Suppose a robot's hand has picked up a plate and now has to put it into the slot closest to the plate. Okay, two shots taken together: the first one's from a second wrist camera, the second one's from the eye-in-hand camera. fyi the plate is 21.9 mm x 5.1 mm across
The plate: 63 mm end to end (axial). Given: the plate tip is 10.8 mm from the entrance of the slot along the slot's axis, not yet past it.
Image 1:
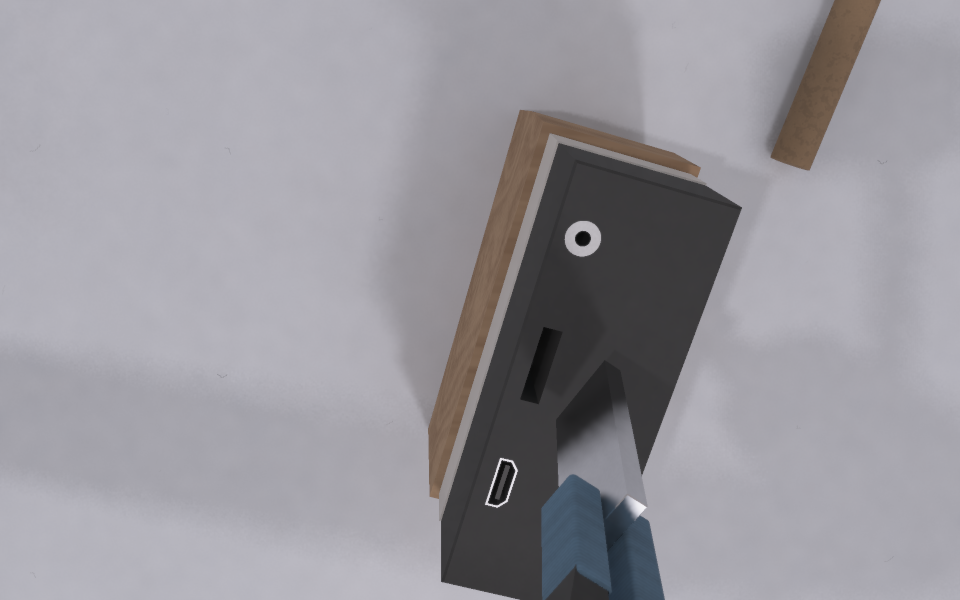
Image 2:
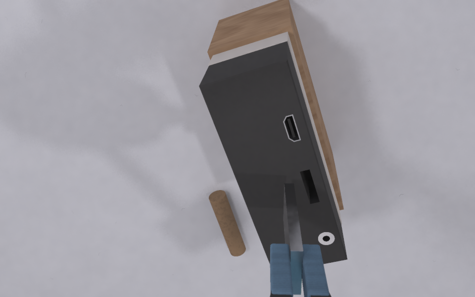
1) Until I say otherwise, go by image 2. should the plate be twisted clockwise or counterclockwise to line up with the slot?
counterclockwise
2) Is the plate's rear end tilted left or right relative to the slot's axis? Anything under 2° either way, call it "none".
right
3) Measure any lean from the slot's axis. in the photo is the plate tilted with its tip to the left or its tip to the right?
left
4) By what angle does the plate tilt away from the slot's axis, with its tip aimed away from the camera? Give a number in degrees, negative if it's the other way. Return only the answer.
6.5
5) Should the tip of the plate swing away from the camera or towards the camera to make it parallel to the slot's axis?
towards
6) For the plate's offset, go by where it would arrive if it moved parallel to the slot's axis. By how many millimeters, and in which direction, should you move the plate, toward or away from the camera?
1.8 mm toward the camera
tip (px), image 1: (587, 395)
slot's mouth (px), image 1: (541, 366)
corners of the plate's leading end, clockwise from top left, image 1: (604, 359), (620, 370), (571, 429), (555, 419)
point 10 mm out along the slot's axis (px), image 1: (545, 379)
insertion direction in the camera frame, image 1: [-0.04, -0.29, 0.96]
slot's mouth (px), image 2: (309, 187)
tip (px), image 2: (288, 201)
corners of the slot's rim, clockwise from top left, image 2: (299, 171), (309, 169), (319, 201), (310, 204)
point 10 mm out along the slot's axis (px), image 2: (310, 197)
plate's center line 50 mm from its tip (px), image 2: (293, 254)
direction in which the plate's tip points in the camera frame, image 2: [0.06, -0.36, 0.93]
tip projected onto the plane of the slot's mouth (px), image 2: (288, 190)
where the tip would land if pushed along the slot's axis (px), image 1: (581, 379)
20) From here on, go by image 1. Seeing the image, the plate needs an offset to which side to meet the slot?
The left
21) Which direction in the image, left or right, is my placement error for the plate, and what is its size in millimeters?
Right, 9.4 mm
